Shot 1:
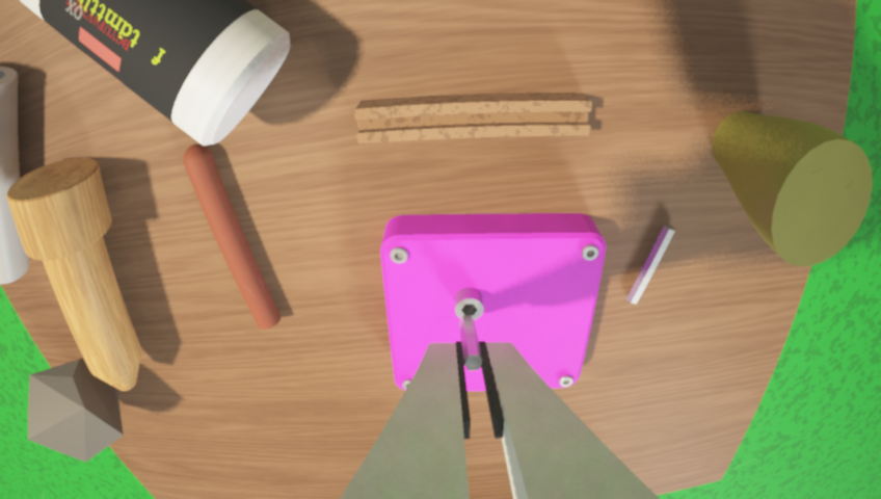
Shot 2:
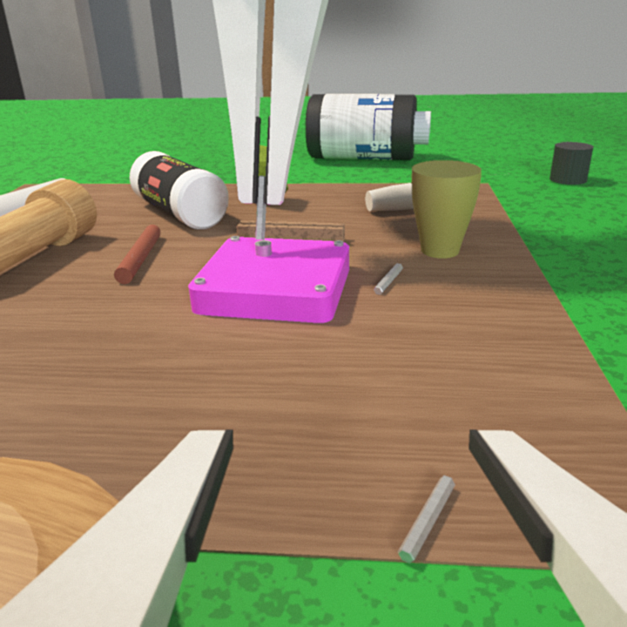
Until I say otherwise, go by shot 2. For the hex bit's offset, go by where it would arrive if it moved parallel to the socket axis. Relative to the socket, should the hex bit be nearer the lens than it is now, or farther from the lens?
Farther
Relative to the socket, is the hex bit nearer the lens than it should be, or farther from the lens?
Nearer
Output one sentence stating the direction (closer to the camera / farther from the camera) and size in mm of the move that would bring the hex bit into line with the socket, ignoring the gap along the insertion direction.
Move it 2.1 mm farther from the camera.
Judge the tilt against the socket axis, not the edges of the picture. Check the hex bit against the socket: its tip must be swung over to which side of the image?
Right
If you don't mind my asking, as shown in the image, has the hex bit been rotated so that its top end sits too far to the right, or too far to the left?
Its top end sits 7° too far to the right.
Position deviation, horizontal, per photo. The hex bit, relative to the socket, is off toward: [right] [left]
Left
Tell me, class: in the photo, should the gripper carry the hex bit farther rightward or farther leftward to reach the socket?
It should carry it farther rightward.
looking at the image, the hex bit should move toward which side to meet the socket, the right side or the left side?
the right side
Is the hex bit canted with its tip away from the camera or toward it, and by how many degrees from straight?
Tip toward the camera, 20°
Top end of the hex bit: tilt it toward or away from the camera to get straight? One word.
toward
